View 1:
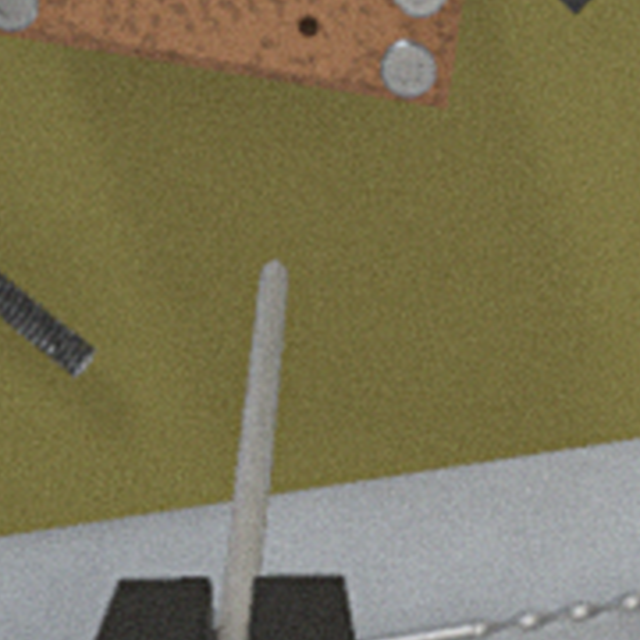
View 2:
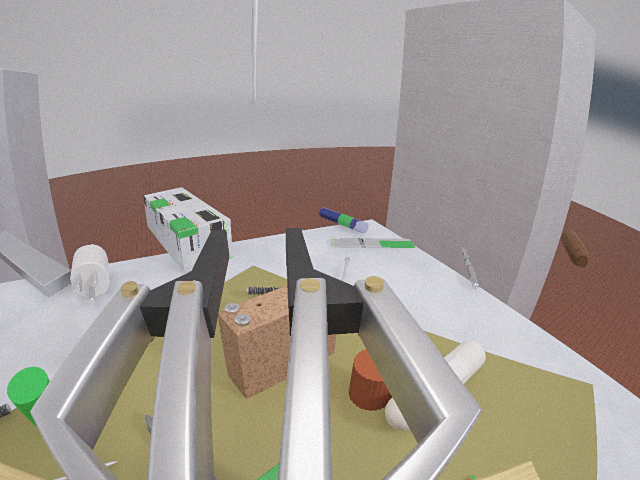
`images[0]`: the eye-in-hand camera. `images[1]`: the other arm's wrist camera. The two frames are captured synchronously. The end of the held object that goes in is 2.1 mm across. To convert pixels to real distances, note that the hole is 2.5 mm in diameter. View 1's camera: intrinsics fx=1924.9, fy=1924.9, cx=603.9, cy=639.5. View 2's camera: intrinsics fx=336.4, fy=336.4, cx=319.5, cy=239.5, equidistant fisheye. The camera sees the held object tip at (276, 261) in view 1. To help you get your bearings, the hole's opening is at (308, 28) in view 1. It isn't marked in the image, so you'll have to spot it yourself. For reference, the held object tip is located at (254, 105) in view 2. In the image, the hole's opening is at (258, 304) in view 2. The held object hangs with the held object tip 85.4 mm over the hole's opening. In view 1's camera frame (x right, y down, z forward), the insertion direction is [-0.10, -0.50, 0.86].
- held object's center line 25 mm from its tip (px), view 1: (262, 387)
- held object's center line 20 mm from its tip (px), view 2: (254, 50)

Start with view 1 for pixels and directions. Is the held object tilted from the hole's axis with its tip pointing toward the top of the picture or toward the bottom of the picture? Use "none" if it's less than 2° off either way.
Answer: none
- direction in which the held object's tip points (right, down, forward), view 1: [-0.11, -0.52, 0.85]
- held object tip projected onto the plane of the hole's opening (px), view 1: (310, 24)
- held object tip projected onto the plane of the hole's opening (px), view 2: (258, 304)
